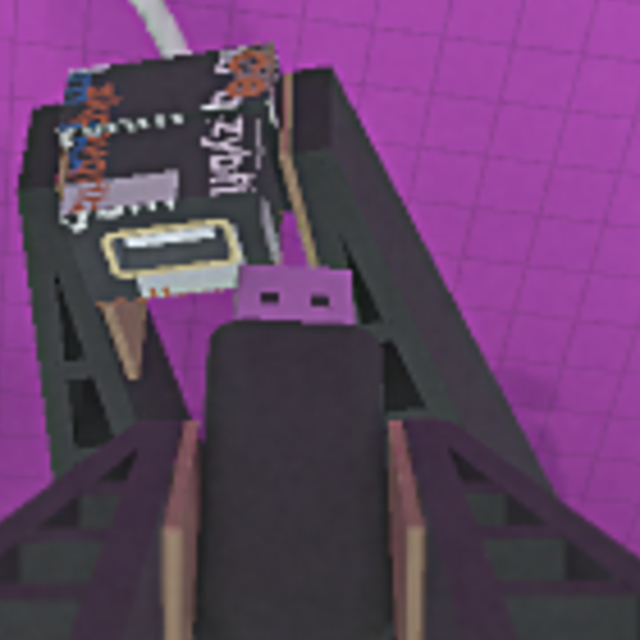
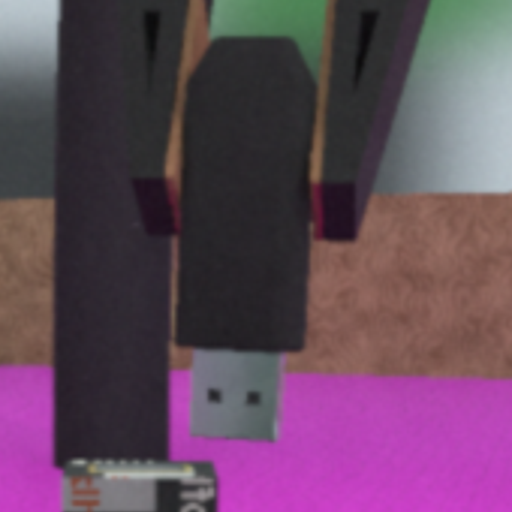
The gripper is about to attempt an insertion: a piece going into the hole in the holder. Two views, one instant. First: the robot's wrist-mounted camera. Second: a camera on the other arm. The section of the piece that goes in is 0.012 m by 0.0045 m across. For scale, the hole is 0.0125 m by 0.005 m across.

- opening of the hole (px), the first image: (171, 248)
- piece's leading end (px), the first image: (293, 281)
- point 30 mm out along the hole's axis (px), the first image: (146, 457)
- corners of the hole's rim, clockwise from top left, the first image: (108, 239), (223, 224), (233, 258), (120, 273)
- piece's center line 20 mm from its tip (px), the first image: (293, 411)
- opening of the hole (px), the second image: (139, 469)
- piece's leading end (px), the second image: (235, 438)
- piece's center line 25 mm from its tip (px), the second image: (244, 252)
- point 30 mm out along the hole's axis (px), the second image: (139, 249)
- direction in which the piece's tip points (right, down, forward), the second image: [-0.04, 1.00, 0.07]
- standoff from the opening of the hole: 4.7 mm
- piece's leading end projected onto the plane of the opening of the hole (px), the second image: (234, 472)
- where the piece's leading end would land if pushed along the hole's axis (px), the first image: (294, 252)

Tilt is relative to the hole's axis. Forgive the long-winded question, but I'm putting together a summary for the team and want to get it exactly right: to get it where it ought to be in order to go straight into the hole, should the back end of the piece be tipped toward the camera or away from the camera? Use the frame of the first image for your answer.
Away

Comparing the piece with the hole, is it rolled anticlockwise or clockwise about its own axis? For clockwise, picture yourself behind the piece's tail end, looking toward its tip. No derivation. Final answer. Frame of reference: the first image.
clockwise

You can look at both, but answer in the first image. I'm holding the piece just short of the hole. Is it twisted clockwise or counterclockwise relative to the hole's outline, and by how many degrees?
Clockwise, 15 degrees.

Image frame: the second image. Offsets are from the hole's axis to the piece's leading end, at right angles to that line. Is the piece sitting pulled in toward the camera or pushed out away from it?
Pulled in toward the camera, 2.2 mm.

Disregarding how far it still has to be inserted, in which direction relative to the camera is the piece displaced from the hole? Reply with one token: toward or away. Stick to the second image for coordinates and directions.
toward
